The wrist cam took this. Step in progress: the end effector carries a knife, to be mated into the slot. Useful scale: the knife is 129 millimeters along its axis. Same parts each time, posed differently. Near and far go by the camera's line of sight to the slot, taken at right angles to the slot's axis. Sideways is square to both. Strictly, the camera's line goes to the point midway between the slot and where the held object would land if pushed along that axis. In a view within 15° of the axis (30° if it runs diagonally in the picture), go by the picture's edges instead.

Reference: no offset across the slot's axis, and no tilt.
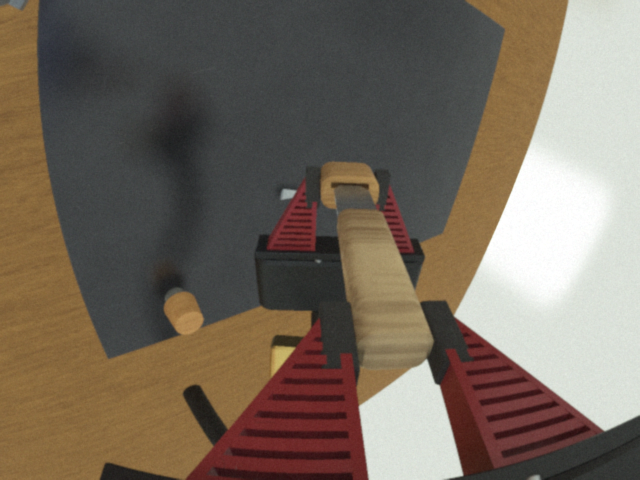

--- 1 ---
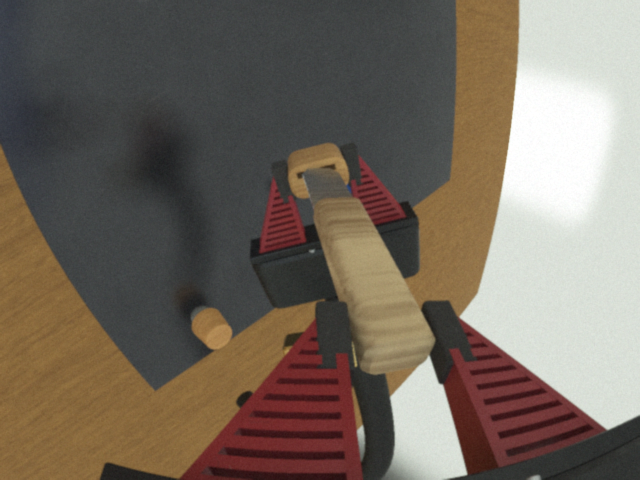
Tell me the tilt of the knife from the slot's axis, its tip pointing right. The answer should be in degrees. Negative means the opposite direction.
-4

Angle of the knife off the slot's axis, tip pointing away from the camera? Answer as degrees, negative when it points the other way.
-4

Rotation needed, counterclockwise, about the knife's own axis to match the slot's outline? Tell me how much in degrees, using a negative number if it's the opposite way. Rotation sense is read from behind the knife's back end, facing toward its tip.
+15

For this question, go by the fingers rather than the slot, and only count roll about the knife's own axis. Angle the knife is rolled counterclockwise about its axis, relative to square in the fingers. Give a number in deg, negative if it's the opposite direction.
0

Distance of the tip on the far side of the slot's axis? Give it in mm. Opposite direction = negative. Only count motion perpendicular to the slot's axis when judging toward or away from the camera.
-1.8

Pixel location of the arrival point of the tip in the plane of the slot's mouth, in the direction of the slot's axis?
(318, 168)

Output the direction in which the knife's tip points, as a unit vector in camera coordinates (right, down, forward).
[-0.19, -0.57, 0.80]

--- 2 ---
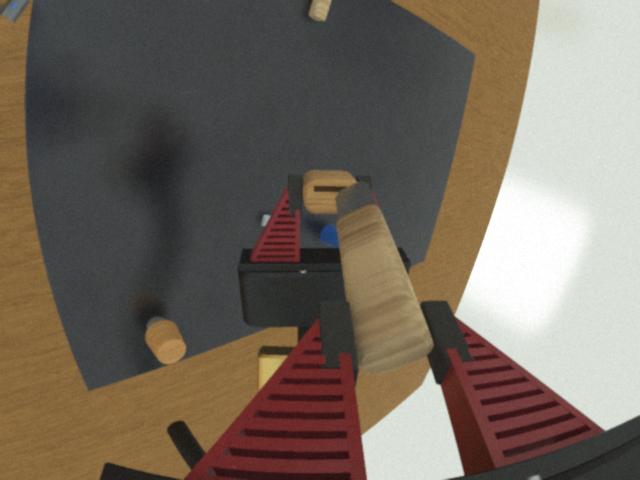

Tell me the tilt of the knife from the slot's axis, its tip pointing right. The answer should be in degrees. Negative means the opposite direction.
+4

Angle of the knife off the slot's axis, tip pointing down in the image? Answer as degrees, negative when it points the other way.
-7

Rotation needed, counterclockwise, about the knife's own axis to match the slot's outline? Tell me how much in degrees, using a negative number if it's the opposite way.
-29

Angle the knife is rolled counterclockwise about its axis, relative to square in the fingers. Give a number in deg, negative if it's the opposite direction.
+29

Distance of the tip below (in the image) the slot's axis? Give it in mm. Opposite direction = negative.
-2.2

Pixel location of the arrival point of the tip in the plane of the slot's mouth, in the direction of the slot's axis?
(349, 185)

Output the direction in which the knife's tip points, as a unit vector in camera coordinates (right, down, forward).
[-0.03, -0.49, 0.87]

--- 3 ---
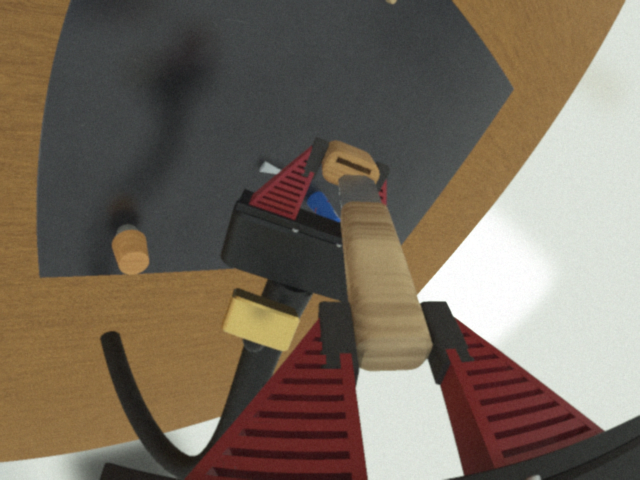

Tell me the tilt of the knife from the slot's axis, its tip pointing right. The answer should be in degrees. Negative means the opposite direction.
+2

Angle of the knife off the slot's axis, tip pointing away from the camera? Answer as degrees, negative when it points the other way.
-3

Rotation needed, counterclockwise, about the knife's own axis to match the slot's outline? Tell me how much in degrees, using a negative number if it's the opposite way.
-20

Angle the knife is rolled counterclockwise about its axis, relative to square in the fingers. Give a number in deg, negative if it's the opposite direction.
0

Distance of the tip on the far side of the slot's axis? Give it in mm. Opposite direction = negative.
+1.7

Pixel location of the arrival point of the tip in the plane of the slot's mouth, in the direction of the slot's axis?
(352, 169)

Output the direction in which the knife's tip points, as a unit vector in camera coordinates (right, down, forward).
[-0.01, -0.54, 0.84]

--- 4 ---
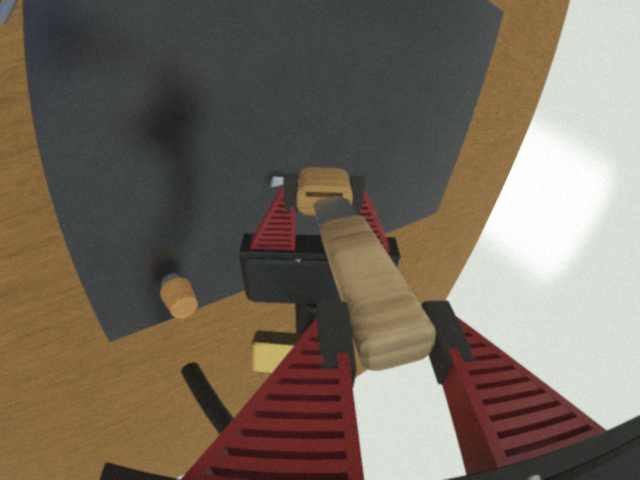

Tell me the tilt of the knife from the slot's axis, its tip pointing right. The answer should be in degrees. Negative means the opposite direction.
-7

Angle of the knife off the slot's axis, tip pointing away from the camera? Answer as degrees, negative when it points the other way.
+9

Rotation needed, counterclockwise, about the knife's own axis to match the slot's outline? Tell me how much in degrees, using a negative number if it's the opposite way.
-10

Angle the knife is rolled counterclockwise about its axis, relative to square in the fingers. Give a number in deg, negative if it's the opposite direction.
+11

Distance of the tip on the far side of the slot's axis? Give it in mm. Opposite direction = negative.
-2.2

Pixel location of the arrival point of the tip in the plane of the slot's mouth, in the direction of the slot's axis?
(327, 191)

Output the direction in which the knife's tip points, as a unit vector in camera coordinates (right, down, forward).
[-0.15, -0.43, 0.89]

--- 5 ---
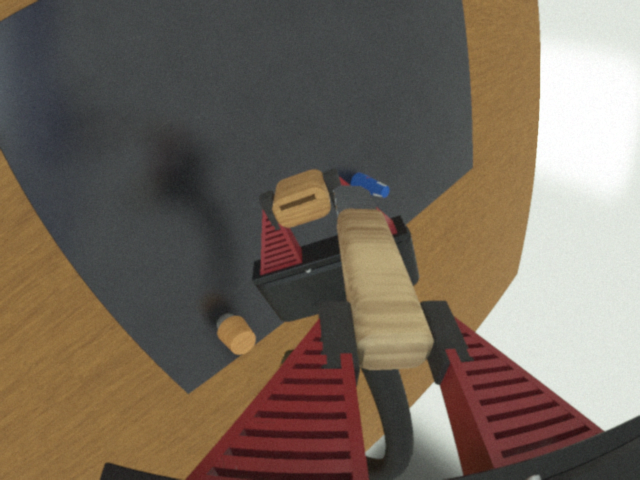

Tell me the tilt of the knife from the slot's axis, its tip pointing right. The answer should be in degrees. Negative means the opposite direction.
0

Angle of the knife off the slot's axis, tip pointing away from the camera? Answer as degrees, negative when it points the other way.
+5

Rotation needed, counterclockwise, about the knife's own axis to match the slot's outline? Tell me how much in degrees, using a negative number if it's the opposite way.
+22

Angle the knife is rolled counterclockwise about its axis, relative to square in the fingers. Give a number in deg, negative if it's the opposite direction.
0

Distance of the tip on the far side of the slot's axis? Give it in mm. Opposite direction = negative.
-8.0

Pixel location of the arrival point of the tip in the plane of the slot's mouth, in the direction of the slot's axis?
(350, 185)

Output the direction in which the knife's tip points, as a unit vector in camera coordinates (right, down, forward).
[-0.03, -0.49, 0.87]

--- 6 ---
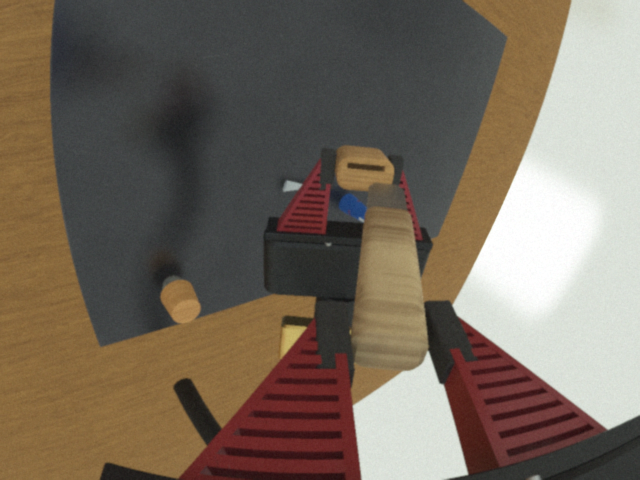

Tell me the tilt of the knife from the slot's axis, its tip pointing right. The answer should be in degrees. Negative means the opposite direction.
+10

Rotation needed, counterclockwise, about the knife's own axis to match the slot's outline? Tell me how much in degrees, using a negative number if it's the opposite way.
-3

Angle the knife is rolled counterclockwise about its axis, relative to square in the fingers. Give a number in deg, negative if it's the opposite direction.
0

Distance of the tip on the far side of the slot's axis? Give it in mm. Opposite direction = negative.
+12.4

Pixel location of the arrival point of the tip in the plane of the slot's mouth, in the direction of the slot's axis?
(383, 179)

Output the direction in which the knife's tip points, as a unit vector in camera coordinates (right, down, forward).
[0.15, -0.50, 0.85]
